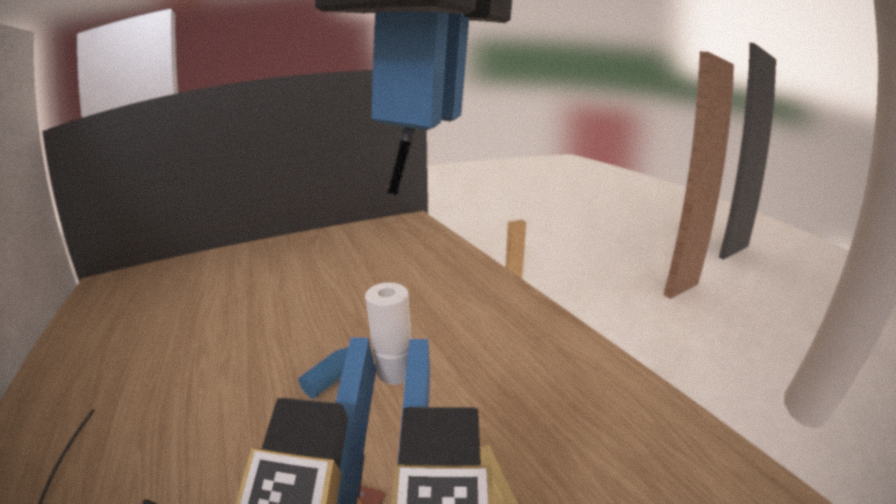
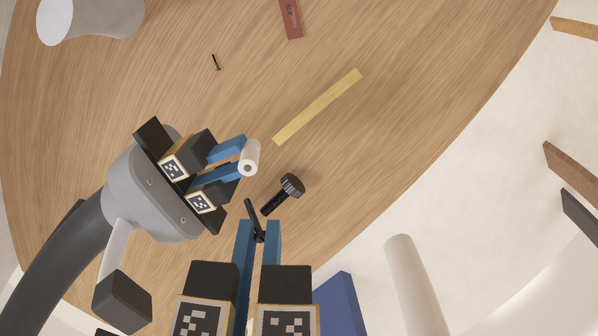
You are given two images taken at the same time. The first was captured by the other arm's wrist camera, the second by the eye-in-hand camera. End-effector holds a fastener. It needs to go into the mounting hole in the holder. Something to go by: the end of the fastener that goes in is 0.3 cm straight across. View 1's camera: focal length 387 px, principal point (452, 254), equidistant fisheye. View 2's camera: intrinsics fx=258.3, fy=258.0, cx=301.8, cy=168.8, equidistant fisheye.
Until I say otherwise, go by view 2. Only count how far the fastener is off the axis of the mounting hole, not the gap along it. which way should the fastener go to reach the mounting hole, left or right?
left
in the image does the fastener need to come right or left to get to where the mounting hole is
left
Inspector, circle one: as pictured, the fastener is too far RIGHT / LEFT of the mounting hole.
Right
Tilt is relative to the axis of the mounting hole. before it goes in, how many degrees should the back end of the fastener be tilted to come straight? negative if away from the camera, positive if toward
+2°
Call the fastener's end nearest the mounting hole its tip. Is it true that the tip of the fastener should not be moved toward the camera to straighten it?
Yes
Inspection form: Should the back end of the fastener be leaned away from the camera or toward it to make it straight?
The back end should be leaned 2° toward the camera.
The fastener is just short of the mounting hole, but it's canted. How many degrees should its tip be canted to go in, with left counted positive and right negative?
-21°
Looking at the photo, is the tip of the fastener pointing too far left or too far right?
It's pointing too far left.
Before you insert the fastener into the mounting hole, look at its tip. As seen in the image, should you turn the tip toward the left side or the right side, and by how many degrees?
The right side, 21 degrees
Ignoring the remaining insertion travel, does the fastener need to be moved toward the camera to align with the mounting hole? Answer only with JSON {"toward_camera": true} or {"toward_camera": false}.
{"toward_camera": true}
